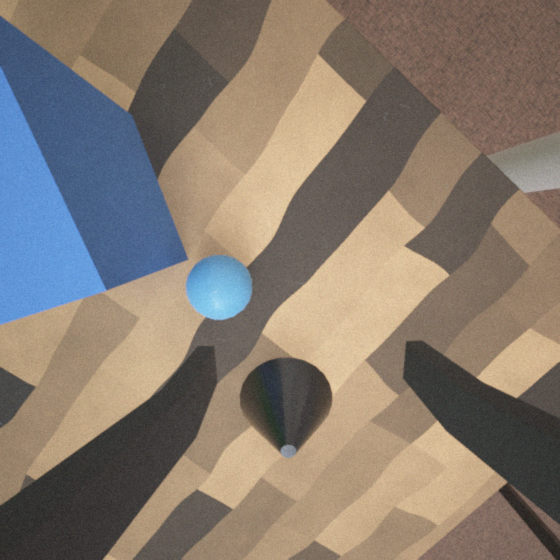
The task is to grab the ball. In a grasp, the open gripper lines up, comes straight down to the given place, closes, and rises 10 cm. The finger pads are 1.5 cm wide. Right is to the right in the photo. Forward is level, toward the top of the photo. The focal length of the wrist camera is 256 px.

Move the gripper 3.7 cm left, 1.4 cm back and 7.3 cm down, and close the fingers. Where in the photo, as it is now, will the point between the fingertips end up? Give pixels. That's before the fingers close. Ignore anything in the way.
[238, 323]

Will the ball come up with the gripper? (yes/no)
no

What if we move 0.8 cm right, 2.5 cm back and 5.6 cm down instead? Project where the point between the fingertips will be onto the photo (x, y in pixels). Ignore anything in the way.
[310, 350]

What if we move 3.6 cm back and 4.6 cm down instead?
[298, 378]

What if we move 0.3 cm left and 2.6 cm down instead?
[295, 331]

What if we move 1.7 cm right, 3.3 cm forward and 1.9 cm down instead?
[349, 262]

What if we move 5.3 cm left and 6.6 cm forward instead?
[135, 158]

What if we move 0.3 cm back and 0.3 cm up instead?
[311, 374]

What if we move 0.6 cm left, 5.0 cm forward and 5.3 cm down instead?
[287, 219]
